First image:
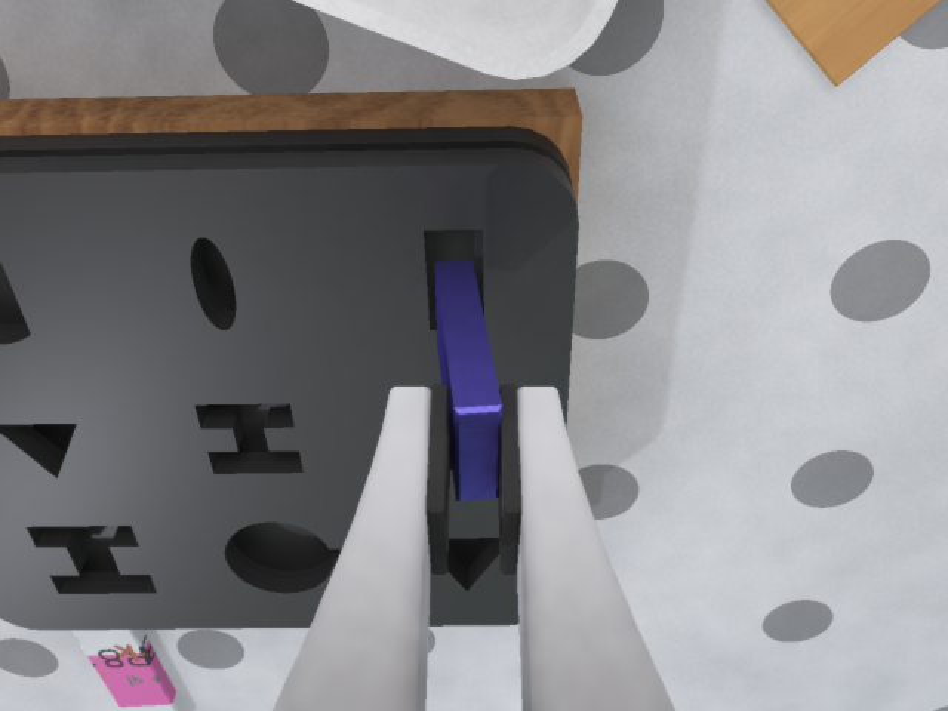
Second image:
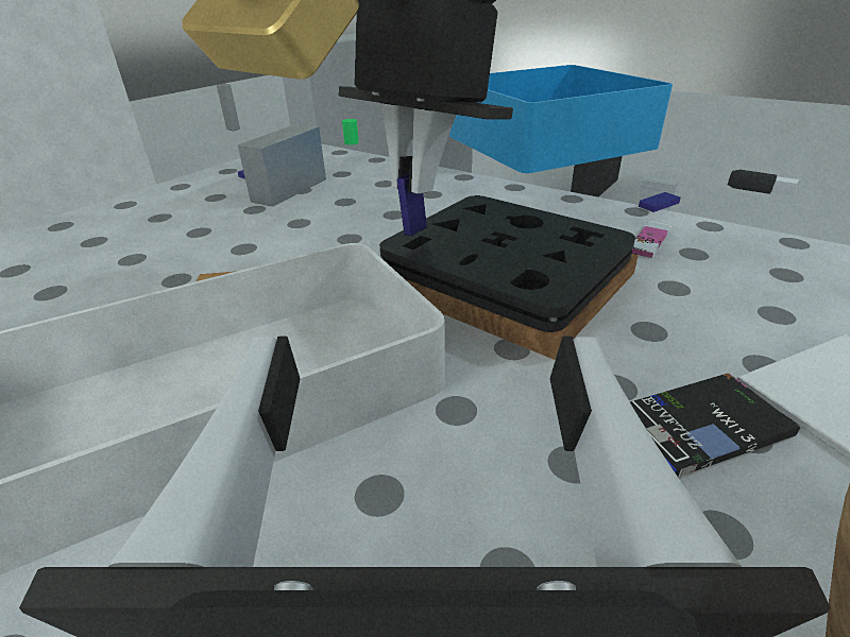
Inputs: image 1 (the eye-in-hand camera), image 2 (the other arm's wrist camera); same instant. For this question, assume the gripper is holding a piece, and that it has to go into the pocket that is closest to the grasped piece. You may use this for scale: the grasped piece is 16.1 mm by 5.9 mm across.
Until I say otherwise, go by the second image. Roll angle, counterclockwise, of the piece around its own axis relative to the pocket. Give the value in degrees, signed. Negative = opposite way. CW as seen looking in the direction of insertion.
-1
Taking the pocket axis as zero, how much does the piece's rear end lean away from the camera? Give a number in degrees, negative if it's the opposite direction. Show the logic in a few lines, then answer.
Tip at [415, 231]
30 mm back along its center line: [410, 185]
If it were straight, that would be at [414, 186]
The difference has a component of 1.2 px away from the camera
At about 0.56 px/mm, that's 1.2 / 0.56 = 2.1 mm
Its rear end leans asin(2.1 / 30) = 4° that way, so its tip points towards the camera
Answer: 4
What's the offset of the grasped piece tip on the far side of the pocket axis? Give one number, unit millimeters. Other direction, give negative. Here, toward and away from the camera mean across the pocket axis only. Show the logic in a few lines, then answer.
The second image: tip at [415, 231], pocket at [417, 242]
The first image: tip at [454, 302], pocket at [455, 281]
Let g be the gap along the axis, d the offset away from the second image's camera, and s the offset to the right in the second image
s ≈ -0.8 mm
In the second image it looks 7.1 mm out along the axis: 0.9 g + 0.43 d = 7.1
In the first image it looks -0.1 mm across the axis (right is positive): 0.69 d - 0.72 s = -0.1
Solving: g = 8.4 mm, d = -1.0 mm
Answer: -1.0
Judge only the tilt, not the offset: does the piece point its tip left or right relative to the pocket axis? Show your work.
Tip at [415, 231]
30 mm back along its center line: [410, 185]
If it were straight, that would be at [414, 186]
The difference has a component of 3.8 px left
At about 1.62 px/mm, that's 3.8 / 1.62 = 2.3 mm
Its rear end leans asin(2.3 / 30) = 4° that way, so its tip points right
Answer: right
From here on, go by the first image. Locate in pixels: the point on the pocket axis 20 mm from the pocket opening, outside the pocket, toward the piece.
[452, 351]
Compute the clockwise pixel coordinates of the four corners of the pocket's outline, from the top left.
[423, 230], [482, 229], [484, 329], [429, 330]
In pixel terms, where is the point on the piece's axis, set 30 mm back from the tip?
[473, 424]
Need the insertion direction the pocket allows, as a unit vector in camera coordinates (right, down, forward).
[0.00, -0.60, 0.80]
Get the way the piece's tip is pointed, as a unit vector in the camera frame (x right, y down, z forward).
[-0.10, -0.59, 0.80]
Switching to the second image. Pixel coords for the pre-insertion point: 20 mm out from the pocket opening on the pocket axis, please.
[416, 213]
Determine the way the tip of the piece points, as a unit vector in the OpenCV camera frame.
[0.11, 0.86, 0.50]
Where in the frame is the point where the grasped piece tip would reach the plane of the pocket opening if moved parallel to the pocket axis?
[416, 243]
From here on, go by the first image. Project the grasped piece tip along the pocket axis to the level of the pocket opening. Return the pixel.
[455, 275]
